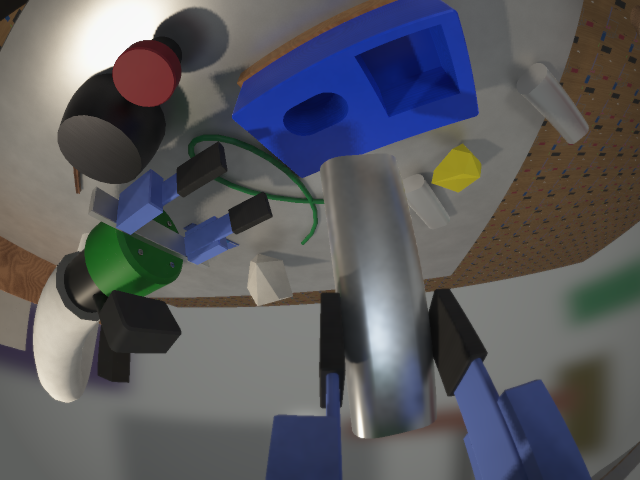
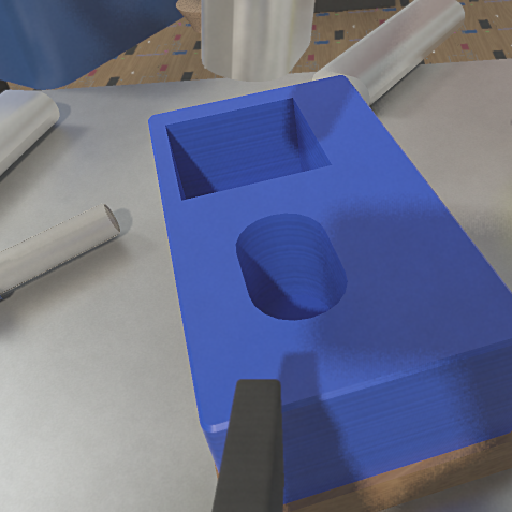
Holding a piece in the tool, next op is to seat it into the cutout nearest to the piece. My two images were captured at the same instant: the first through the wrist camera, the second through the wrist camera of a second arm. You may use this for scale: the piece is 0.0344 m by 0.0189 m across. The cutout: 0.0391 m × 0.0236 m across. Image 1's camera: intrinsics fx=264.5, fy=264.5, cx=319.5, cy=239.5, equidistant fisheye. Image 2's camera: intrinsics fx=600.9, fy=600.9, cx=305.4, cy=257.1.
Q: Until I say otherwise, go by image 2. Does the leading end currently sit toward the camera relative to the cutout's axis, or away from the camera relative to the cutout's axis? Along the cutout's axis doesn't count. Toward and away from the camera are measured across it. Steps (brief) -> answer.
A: Image 2: leading end at [258, 49], cutout at [289, 261]
Image 1: leading end at [359, 166], cutout at [315, 115]
Let g be the gap along the axis, d the offset away from image 2's camera, and s the offset to the right in image 2
s ≈ 0.1 mm
In image 2 it looks 47.1 mm out along the axis: 0.74 g + 0.68 d = 47.1
In image 1 it looks 18.6 mm across the axis (right is positive): 0.92 d + 0.38 s = 18.6
Solving: g = 45.1 mm, d = 20.2 mm
Answer: away
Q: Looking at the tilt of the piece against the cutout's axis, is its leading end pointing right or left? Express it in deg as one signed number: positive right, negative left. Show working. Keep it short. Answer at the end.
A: Leading end at [258, 49]
10 mm back along its center line: [261, 2]
If it were straight, that would be at [252, 2]
The difference has a component of 9.4 px right
At about 4.8 px/mm, that's 9.4 / 4.8 = 2.0 mm
Its tail end leans asin(2.0 / 10) = 12° that way, so its leading end points left
Answer: -12
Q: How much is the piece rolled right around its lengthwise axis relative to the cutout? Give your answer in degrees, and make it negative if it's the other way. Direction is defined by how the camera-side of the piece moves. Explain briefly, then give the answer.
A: Across its leading end, its midline runs from [218, 40] to [300, 57]
Matched to the cutout, that would run from [215, 49] to [300, 49]
So it's rolled about 31° left
Answer: -31
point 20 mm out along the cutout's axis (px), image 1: [315, 138]
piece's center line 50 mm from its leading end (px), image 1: [379, 281]
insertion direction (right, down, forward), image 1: [-0.02, -0.91, 0.42]
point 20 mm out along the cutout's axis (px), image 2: [279, 196]
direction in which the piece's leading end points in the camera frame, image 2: [-0.11, 0.76, 0.64]
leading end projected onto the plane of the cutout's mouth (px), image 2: [282, 212]
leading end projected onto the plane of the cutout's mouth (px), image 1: [349, 104]
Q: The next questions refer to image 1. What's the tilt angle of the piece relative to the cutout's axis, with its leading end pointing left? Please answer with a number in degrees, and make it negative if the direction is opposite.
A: +4
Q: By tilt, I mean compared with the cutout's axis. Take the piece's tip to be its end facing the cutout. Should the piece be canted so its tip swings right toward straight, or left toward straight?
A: Right
